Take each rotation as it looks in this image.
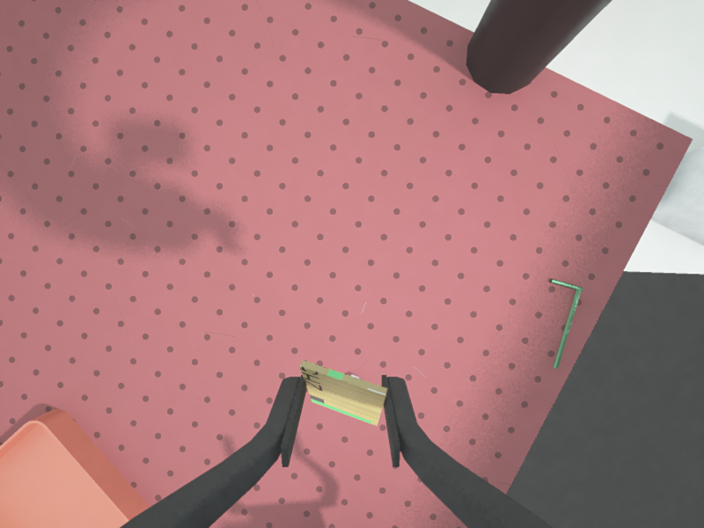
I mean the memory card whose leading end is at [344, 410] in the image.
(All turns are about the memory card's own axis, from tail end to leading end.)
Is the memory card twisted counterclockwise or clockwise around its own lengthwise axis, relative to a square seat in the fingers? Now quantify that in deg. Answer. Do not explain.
18° clockwise
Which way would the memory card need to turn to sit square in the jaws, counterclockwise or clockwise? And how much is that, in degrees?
18° counterclockwise
